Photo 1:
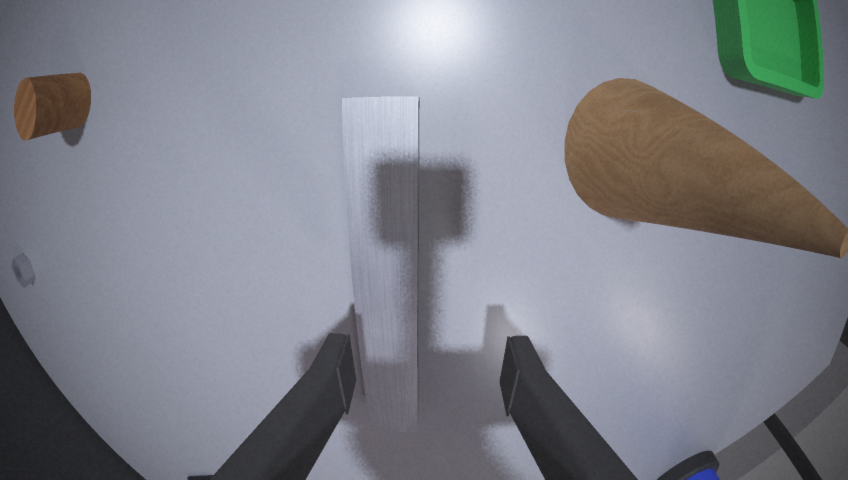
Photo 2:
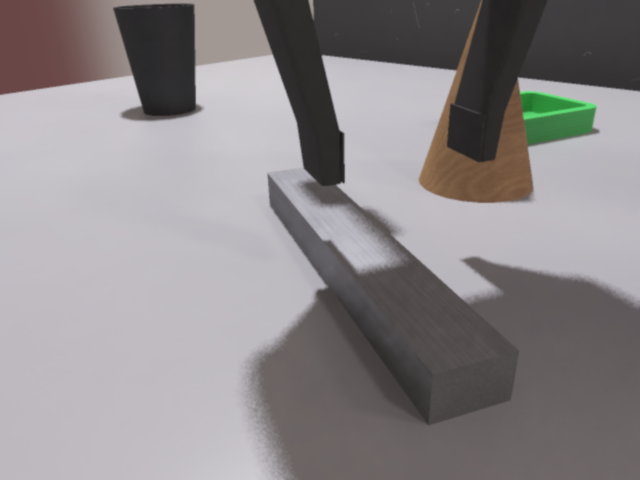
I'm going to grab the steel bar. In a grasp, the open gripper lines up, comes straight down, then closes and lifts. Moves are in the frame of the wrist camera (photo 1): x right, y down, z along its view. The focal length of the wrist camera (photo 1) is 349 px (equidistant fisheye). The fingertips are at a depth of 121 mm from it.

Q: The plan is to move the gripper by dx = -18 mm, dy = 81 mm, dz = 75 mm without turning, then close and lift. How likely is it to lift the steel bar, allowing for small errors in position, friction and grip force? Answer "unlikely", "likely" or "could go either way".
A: unlikely

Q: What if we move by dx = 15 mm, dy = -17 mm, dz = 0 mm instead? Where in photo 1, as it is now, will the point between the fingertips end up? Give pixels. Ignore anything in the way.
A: (470, 315)

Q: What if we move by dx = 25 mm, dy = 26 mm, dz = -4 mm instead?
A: (493, 424)

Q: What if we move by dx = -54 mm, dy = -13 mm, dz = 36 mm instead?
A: (312, 304)

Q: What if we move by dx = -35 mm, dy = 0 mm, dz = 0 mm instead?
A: (334, 358)

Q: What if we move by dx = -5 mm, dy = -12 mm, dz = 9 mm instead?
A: (416, 322)
